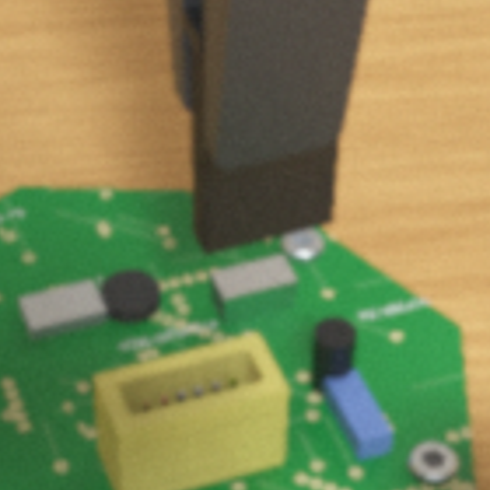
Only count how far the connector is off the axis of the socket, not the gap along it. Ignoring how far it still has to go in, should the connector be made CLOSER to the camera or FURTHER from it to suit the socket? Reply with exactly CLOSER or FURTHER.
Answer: CLOSER
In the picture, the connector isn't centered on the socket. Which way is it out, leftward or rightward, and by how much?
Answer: Rightward, 7.6 mm
